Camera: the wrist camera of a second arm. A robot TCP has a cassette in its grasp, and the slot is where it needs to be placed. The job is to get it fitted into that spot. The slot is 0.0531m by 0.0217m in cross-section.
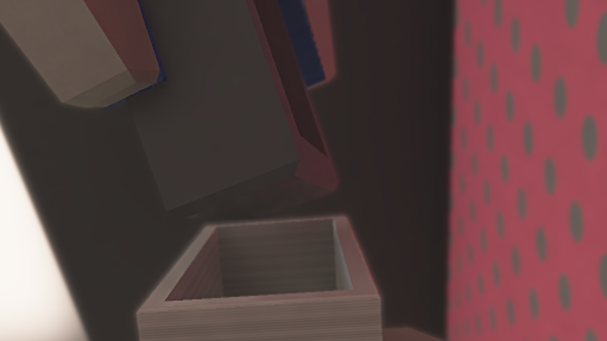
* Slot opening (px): (268, 250)
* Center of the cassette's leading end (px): (274, 202)
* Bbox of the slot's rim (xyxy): [164, 218, 353, 301]
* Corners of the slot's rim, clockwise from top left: (216, 226), (333, 218), (353, 289), (164, 301)
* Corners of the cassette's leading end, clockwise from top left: (183, 218), (294, 175), (334, 191), (261, 219)
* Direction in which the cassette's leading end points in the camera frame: [0.33, 0.94, 0.06]
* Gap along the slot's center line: 7.3 mm
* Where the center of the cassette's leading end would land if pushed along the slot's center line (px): (277, 252)
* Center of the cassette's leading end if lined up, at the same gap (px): (264, 201)
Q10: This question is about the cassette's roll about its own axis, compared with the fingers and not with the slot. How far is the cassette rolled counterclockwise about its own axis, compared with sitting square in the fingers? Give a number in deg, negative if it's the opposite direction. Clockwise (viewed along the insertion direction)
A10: 16
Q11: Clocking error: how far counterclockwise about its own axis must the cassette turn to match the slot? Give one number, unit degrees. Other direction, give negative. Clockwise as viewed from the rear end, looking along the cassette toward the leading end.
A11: 6
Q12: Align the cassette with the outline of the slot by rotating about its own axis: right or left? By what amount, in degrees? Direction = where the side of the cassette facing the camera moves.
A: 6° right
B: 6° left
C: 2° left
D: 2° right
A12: A
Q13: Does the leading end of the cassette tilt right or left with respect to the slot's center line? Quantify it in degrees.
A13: Right, 15°
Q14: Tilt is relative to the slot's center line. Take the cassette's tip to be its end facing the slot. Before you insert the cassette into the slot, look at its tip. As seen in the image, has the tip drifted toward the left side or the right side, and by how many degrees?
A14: The right side, 15 degrees
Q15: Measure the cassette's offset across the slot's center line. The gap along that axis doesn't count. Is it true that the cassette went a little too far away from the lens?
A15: No
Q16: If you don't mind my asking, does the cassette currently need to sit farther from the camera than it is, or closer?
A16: farther
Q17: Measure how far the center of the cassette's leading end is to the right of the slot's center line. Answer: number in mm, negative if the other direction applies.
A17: 1.4
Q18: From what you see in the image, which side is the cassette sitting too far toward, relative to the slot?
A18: The right
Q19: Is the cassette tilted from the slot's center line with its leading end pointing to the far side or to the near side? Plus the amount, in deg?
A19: Near side, 12°
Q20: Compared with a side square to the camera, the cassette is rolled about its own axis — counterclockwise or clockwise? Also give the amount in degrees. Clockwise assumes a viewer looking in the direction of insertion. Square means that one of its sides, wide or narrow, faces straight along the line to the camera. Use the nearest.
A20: Clockwise, 9°
